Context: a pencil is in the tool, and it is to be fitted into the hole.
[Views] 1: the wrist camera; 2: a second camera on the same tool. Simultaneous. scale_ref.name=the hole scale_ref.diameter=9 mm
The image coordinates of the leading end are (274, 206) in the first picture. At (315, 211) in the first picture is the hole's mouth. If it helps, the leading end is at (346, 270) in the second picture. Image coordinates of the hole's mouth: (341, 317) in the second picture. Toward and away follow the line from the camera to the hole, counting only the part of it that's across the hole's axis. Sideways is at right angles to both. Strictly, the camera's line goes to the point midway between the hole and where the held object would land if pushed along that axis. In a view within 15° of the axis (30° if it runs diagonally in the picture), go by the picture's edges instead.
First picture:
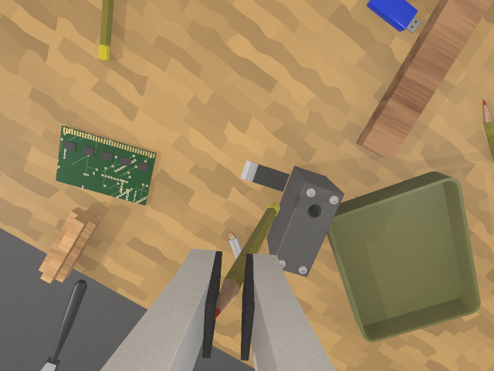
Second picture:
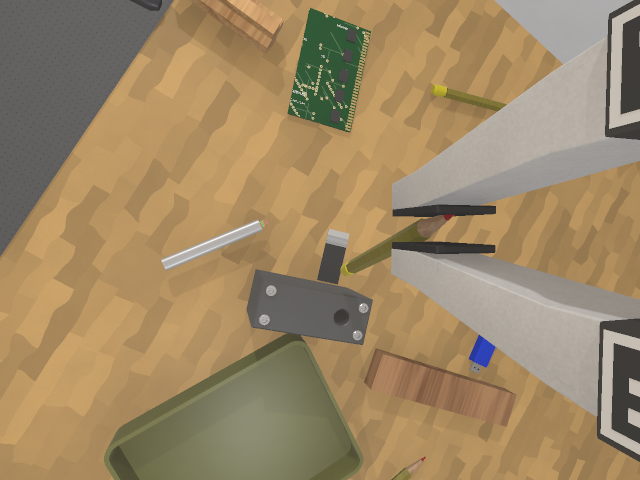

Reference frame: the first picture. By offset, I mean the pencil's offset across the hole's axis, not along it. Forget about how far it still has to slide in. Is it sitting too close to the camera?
Yes

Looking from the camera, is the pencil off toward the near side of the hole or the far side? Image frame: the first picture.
Near side

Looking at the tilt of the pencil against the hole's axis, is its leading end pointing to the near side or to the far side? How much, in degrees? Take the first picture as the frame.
far side, 8°

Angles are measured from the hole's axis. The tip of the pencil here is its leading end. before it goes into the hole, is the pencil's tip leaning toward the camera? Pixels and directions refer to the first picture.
no

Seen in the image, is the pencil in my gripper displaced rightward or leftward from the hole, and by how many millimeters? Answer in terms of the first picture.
Leftward, 22.5 mm

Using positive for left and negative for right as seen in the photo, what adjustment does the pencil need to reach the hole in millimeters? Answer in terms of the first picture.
-22.5 mm

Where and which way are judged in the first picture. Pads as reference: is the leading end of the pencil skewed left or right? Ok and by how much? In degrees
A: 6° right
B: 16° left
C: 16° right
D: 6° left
C

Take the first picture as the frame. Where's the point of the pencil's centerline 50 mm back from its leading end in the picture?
(255, 242)

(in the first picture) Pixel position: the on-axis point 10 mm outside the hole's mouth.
(319, 217)

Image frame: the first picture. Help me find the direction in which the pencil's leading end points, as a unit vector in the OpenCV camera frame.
[0.27, -0.26, 0.93]

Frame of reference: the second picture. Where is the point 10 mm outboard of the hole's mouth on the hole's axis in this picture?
(347, 322)

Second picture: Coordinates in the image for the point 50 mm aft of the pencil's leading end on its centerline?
(383, 250)

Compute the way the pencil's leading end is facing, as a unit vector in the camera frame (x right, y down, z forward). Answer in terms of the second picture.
[-0.24, 0.24, 0.94]

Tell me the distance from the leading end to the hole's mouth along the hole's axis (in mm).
2.3 mm

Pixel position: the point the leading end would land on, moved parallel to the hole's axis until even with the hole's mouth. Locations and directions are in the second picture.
(344, 269)

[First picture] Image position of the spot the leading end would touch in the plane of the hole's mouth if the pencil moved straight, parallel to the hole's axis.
(274, 205)

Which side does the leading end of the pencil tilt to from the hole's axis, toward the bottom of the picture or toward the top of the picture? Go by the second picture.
down

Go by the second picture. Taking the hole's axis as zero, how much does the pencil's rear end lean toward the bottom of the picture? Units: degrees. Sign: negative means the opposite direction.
-14
